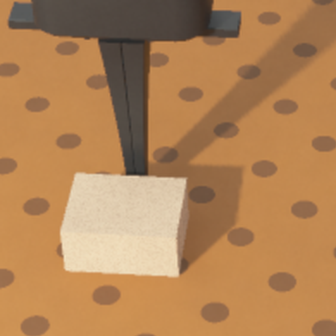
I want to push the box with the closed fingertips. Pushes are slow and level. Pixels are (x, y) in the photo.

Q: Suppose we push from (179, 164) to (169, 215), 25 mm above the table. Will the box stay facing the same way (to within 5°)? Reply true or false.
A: false
